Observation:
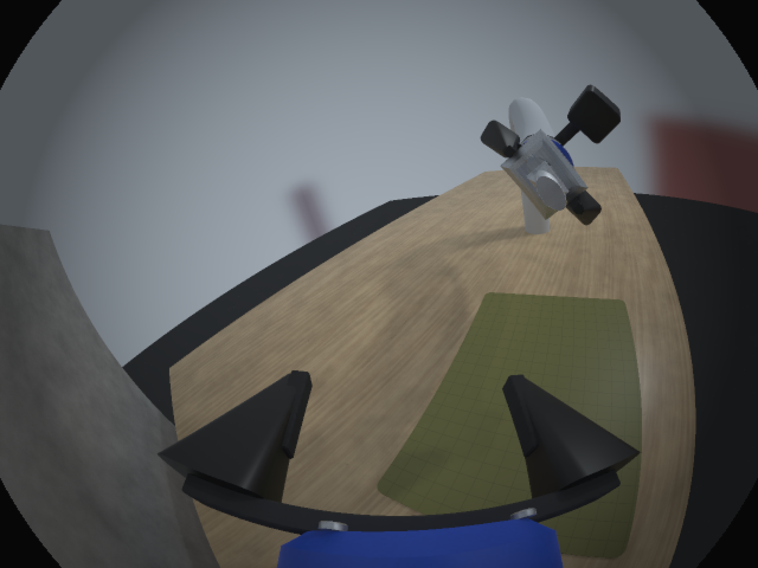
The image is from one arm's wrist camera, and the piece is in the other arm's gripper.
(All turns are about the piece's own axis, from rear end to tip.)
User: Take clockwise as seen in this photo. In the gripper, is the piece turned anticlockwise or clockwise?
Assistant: clockwise
